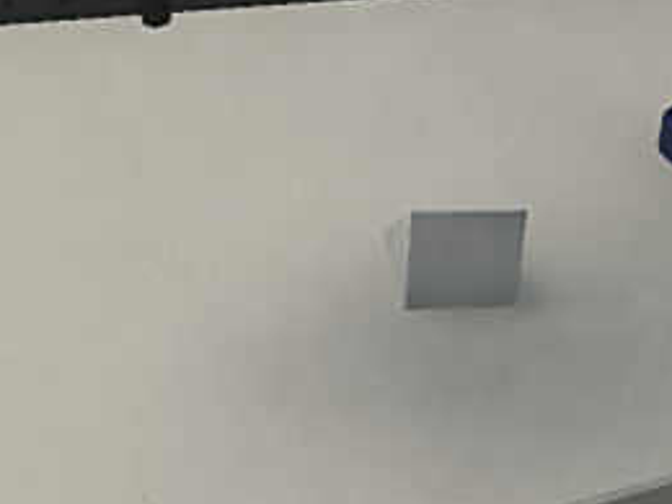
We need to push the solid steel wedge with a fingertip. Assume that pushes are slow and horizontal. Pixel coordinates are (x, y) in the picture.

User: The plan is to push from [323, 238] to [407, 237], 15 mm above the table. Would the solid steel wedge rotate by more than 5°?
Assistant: Yes
